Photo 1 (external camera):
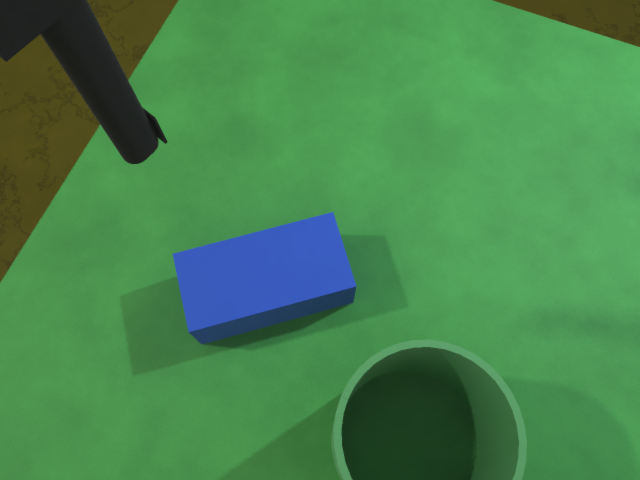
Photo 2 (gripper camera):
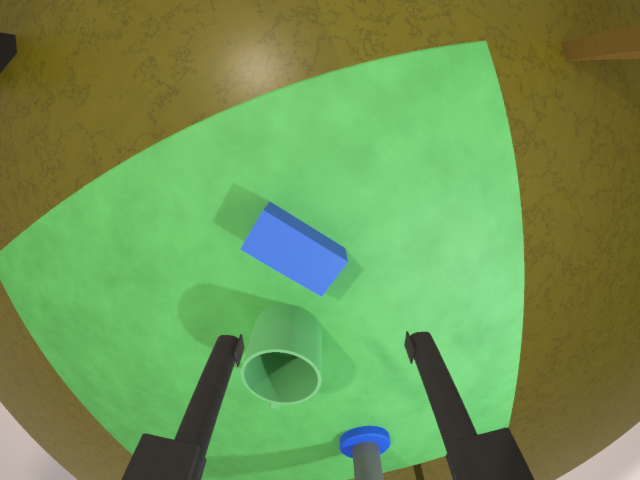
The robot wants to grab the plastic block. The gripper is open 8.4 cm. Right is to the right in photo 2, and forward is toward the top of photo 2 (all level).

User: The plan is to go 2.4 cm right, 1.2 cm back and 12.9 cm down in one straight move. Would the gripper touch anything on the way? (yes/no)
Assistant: no
